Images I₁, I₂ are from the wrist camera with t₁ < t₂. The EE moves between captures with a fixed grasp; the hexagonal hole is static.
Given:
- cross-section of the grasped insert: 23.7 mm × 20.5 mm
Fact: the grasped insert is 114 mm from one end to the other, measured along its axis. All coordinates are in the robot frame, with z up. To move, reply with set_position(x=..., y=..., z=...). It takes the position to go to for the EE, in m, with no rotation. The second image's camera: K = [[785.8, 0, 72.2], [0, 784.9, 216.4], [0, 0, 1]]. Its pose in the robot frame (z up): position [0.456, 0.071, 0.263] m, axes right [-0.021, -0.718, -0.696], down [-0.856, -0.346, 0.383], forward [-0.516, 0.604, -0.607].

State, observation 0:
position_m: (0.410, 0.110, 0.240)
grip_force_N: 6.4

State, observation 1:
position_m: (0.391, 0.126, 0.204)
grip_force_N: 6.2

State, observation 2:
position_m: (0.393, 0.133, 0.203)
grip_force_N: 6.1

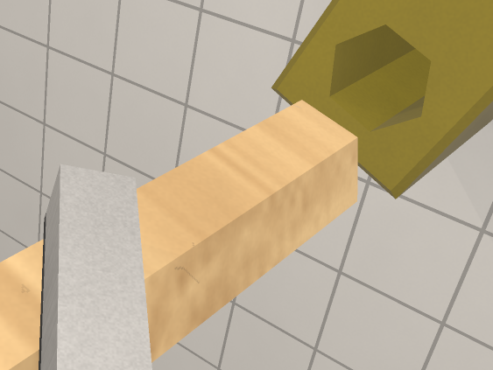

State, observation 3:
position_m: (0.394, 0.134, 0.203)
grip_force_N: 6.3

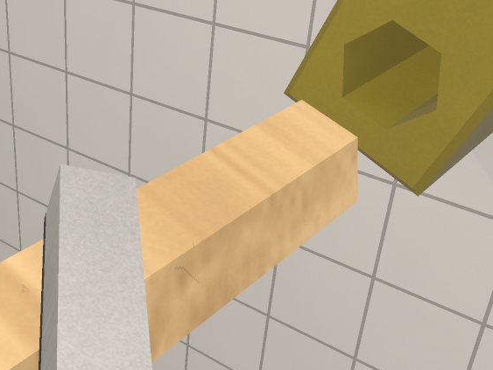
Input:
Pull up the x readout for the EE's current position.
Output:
0.394 m
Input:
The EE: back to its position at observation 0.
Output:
set_position(x=0.410, y=0.110, z=0.240)
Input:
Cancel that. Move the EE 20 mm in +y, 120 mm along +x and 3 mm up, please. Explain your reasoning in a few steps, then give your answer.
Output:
Now at (0.394, 0.134, 0.203)
Move by (0.120, 0.020, 0.003)
x: 0.394 + 0.120 = 0.514
y: 0.134 + 0.020 = 0.154
z: 0.203 + 0.003 = 0.206
Final answer: set_position(x=0.514, y=0.154, z=0.206)
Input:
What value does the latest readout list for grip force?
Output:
6.3 N
